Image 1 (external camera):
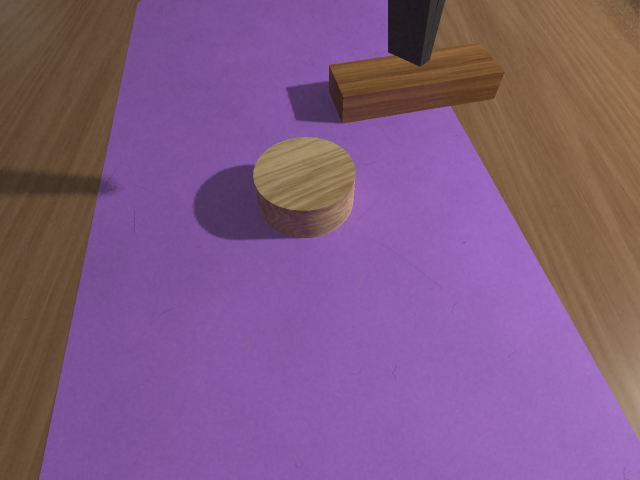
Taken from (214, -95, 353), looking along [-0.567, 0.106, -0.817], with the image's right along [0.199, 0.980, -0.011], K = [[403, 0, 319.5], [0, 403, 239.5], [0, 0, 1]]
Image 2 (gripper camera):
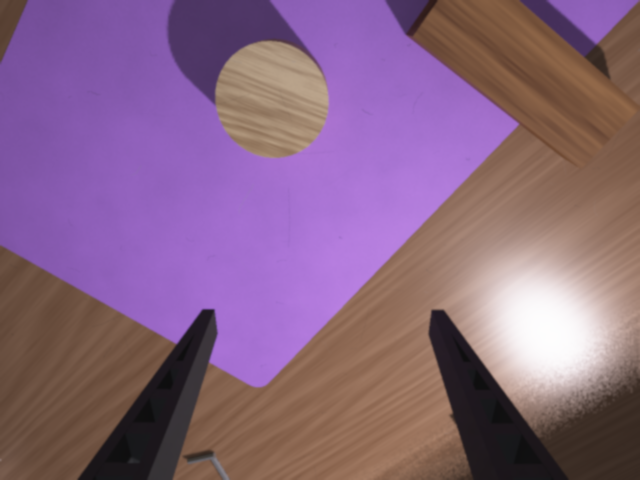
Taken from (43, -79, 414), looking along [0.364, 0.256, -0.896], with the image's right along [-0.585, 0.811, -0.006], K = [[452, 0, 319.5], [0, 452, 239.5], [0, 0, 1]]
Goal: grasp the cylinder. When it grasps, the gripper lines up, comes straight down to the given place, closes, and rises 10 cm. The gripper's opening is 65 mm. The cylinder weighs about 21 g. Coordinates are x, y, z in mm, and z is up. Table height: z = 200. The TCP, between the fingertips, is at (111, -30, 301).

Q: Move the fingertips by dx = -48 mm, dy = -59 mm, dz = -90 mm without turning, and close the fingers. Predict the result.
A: A finger catches its edge, and pushes it aside.

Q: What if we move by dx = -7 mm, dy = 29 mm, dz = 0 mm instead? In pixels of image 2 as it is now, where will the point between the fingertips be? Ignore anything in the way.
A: (410, 351)

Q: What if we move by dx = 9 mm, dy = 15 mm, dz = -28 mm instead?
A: (341, 312)
